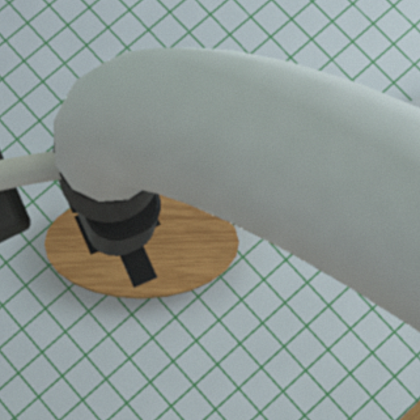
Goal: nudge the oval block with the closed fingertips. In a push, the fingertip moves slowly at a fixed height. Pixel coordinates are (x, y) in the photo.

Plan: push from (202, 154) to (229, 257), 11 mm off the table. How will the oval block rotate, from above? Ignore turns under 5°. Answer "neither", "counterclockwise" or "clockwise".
clockwise
